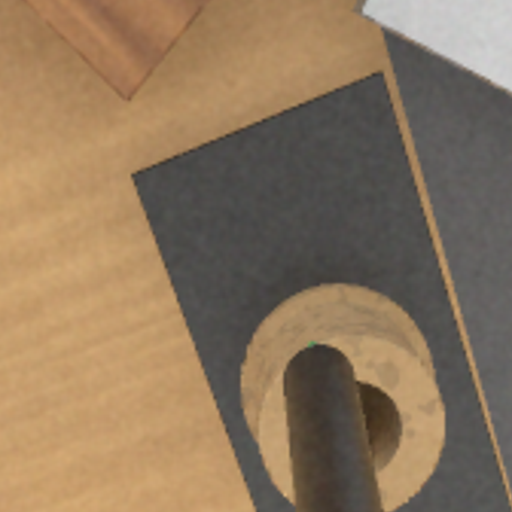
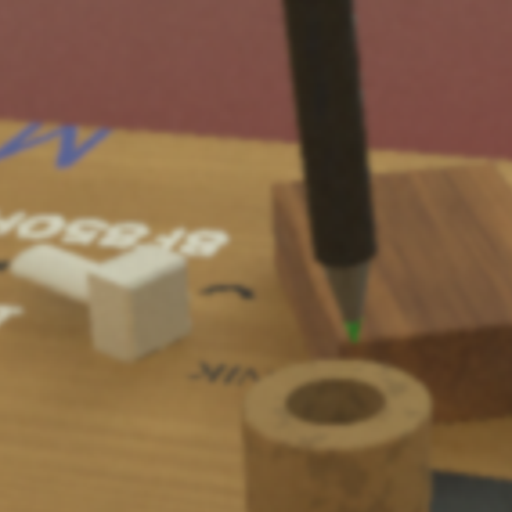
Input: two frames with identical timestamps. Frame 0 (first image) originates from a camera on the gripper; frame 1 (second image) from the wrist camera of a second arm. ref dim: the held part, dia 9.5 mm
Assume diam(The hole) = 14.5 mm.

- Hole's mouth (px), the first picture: [352, 431]
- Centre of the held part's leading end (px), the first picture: [313, 344]
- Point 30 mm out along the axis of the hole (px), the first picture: [370, 487]
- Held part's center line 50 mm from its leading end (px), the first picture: [334, 483]
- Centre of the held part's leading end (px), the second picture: [354, 340]
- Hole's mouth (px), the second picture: [335, 401]
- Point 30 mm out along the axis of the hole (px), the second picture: [331, 203]
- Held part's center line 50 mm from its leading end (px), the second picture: [319, 17]
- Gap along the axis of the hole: 0.28 cm
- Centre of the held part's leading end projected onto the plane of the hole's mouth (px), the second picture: [354, 357]
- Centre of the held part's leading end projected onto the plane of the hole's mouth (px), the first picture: [312, 341]
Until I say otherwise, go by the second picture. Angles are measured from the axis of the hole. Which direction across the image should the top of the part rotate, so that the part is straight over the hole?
Right
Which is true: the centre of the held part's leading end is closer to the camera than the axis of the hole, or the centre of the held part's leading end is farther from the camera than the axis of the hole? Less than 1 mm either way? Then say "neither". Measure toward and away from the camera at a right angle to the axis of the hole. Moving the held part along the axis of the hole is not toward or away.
Farther
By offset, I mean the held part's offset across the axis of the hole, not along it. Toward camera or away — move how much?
13.9 mm toward the camera.
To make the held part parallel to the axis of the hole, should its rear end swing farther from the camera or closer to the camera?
Farther
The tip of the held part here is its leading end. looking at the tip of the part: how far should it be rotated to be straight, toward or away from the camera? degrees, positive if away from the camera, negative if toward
-5.5°
